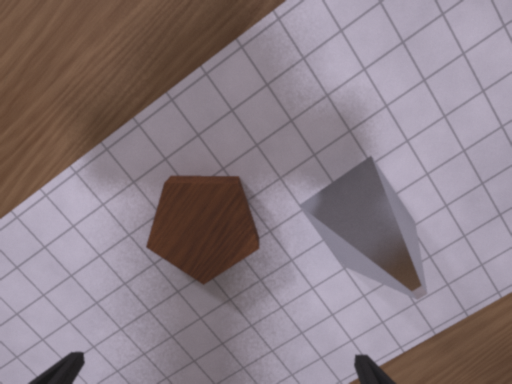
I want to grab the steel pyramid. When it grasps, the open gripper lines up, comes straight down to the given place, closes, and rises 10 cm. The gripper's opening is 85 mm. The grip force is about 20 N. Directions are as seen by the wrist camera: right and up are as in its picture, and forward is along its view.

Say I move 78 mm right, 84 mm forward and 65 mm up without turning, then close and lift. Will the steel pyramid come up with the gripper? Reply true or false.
false
